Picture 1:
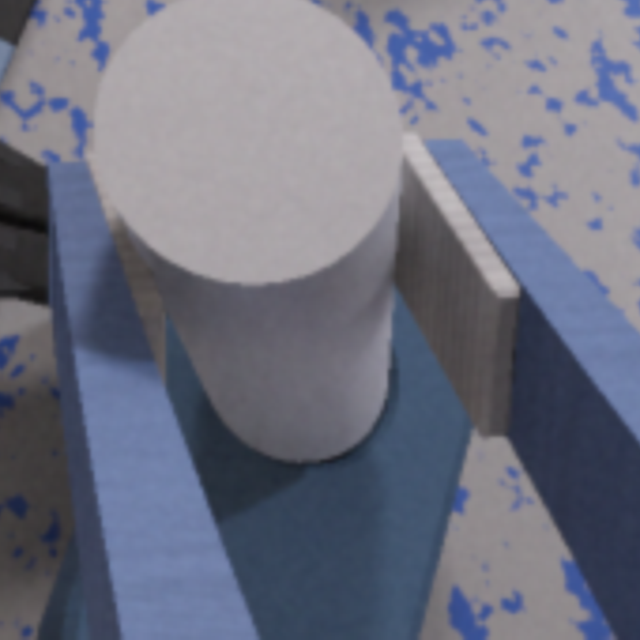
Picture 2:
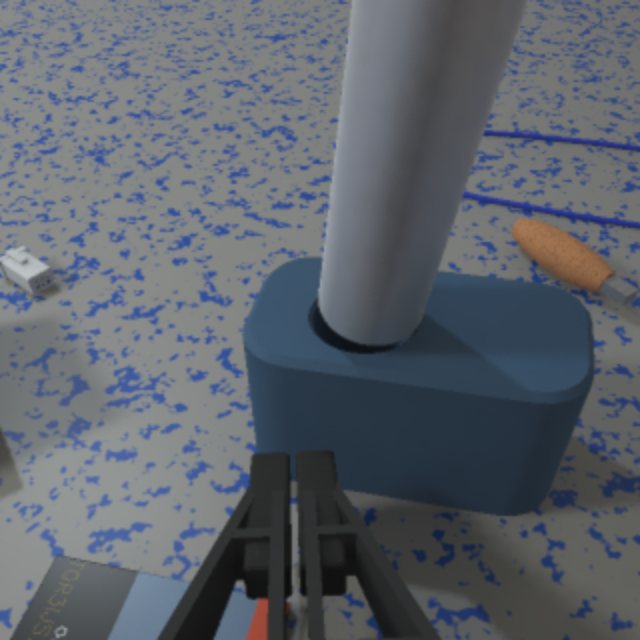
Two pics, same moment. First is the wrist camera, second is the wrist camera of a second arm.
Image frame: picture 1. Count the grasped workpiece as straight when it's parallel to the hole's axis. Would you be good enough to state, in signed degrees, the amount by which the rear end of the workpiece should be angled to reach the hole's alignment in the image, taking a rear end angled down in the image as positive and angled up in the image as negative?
-2.0°
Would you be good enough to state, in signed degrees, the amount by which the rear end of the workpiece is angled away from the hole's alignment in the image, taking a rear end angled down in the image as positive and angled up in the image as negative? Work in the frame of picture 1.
+2.0°
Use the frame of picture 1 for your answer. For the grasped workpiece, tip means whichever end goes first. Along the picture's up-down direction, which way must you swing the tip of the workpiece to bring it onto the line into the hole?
Downward
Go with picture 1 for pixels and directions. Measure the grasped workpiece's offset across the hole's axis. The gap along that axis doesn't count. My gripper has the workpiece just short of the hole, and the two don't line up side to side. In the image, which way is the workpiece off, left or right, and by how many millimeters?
Left, 2.4 mm
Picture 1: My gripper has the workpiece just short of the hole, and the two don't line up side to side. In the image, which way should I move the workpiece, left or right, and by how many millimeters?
Right, 2.4 mm
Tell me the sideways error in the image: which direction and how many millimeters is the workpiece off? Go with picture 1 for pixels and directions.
Left, 2.4 mm
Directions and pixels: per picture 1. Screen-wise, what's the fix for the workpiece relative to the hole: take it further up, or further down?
Take it further up on the screen.
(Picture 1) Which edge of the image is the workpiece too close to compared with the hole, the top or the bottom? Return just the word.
bottom
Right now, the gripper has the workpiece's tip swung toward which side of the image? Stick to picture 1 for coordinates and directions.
Right
